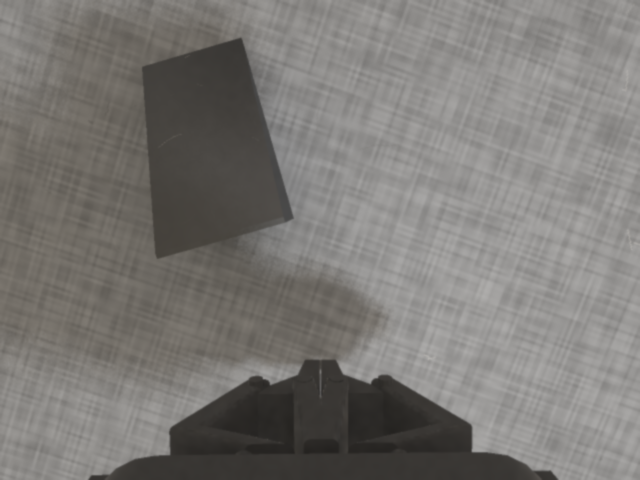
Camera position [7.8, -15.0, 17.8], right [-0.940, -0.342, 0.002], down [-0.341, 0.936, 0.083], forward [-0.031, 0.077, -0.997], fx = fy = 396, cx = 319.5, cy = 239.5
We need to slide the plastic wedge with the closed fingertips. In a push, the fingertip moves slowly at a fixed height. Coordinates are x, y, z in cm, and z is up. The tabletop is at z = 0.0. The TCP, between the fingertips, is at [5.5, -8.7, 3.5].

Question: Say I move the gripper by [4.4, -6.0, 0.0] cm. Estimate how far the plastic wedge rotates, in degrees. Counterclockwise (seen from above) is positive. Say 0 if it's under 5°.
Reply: 10
